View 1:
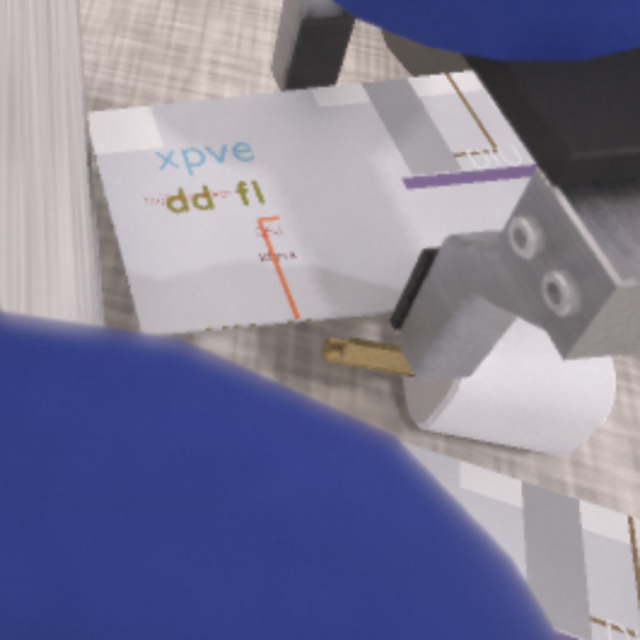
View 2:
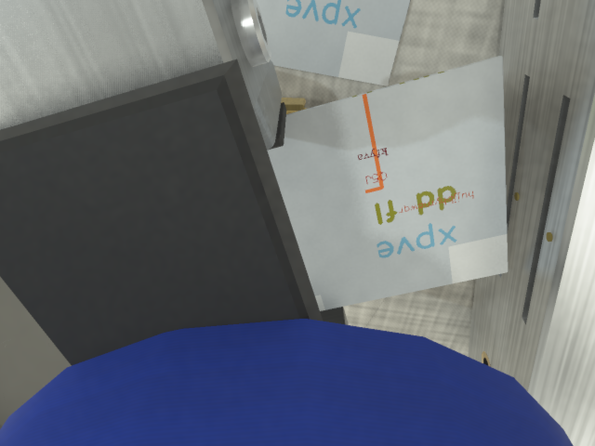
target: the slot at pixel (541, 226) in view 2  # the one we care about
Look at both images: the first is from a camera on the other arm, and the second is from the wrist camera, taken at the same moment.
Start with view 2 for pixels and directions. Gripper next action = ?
Swing the grasped plastic card's back end 9° toward the top of the picture, pivoting on its tip. Shift the grasped plastic card 11.2 mm toward the bottom of the picture and 3.4 mm nearer to the camera. Then guide it straight in.
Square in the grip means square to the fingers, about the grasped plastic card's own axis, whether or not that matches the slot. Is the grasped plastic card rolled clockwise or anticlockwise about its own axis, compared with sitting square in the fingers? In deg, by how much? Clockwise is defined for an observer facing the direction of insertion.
0°
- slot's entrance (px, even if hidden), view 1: [83, 153]
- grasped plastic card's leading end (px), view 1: [109, 213]
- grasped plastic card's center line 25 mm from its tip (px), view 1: [237, 200]
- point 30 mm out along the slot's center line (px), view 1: [239, 161]
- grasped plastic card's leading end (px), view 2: [505, 178]
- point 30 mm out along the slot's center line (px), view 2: [400, 235]
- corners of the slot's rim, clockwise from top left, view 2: [563, 94], [570, 98], [525, 325], [521, 317]
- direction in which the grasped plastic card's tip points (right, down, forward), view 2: [0.96, -0.23, -0.13]
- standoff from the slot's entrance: 5.6 mm
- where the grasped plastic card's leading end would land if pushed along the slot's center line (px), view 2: [531, 176]
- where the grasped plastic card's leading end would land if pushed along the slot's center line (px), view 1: [81, 212]
